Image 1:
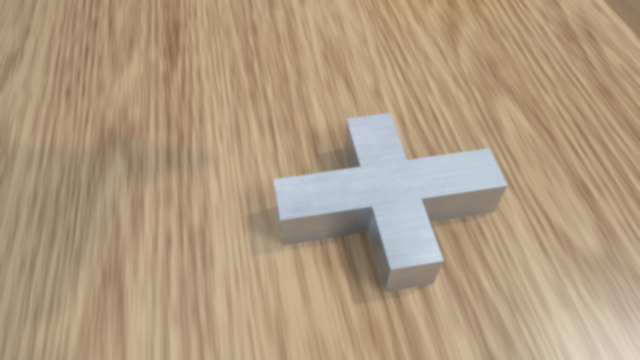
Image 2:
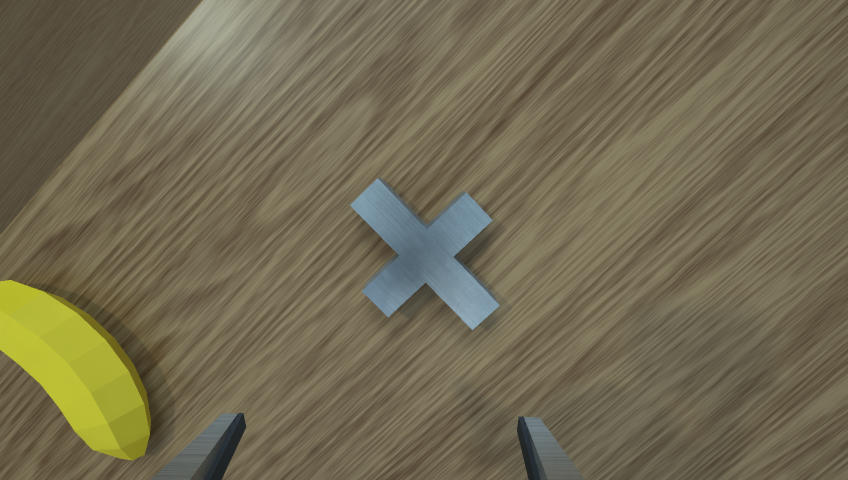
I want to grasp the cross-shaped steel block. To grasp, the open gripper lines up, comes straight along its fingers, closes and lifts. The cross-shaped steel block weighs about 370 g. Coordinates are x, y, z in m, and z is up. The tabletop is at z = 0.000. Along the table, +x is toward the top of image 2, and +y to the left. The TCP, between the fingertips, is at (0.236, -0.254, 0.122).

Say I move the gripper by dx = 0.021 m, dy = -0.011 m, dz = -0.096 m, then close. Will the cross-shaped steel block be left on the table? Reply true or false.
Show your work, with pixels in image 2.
Open fingertips: (350, 262) and (499, 264)
Their height above the table: 0.026 m
Way in: clear.
Between the pads: nothing. They close 0.007 m short of it.
Answer: true
